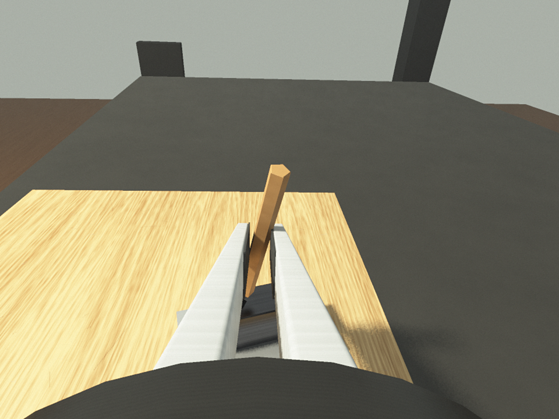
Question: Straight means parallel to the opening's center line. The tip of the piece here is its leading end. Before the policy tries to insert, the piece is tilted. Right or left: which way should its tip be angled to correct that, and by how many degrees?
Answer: Right, 9 degrees

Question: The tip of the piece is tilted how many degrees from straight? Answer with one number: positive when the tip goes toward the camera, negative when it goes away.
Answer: -14°

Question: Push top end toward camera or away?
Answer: away

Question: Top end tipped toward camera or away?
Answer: toward

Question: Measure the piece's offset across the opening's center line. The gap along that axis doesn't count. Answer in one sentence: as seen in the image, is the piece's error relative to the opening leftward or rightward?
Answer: Its error is rightward.

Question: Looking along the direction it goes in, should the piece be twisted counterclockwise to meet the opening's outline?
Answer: Yes.

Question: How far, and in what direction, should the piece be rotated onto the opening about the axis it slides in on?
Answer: 16 degrees counterclockwise

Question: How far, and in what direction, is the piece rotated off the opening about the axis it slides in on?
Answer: 16 degrees clockwise
